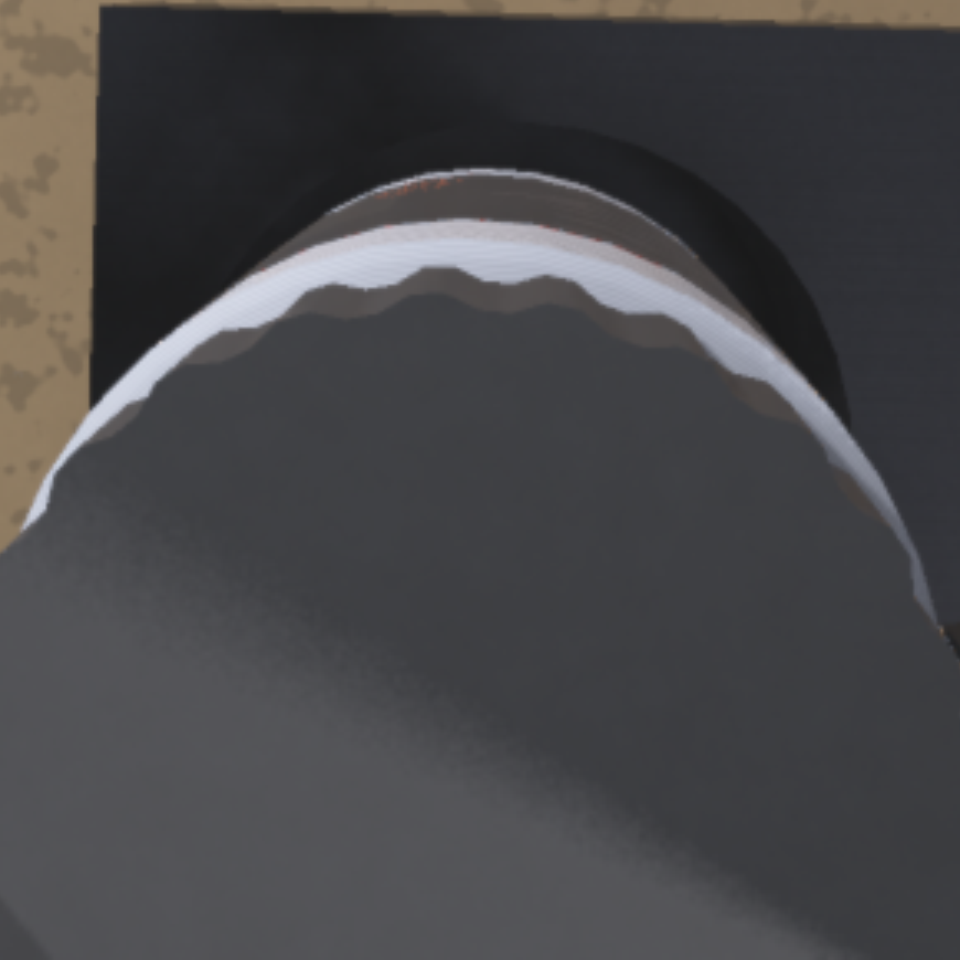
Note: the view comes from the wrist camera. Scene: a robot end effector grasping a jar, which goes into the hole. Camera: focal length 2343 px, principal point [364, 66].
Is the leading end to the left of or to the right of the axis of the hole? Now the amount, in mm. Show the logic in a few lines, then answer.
Leading end at [485, 463], hole at [513, 461]
Gap along the axis ≈ 3.2 mm
Pushed straight in, it lands at [483, 454]
Its miss has a component of 30.2 px to the left
Scale that way ≈ 13.22 px/mm
Offset = 30.2 / 13.22 = 2.3 mm
So: 2.3 mm left
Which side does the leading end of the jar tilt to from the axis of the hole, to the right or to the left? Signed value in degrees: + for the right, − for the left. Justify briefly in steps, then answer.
Leading end at [485, 463]
50 mm back along its center line: [469, 626]
If it were straight, that would be at [540, 656]
The difference has a component of 70.1 px to the left
At about 18.87 px/mm, that's 70.1 / 18.87 = 3.7 mm
Its back end leans asin(3.7 / 50) = 4° that way, so its leading end points to the right
So: 4
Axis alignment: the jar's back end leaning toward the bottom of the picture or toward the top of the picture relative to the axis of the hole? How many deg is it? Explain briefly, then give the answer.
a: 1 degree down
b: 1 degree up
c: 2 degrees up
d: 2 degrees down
Leading end at [485, 463]
50 mm back along its center line: [469, 626]
If it were straight, that would be at [540, 656]
The difference has a component of 29.2 px toward the top of the picture
At about 18.7 px/mm, that's 29.2 / 18.7 = 1.6 mm
Its back end leans asin(1.6 / 50) = 2° that way, so its leading end points toward the bottom of the picture
So: c
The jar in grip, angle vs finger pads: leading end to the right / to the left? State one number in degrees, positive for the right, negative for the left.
2
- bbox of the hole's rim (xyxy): [175, 124, 850, 795]
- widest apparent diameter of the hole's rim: 678 px
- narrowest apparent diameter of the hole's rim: 668 px
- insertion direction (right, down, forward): [-0.01, -0.04, 1.00]
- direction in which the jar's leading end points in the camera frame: [0.07, 0.00, 1.00]
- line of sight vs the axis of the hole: 12 degrees
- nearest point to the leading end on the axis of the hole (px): [516, 470]
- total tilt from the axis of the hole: 5 degrees
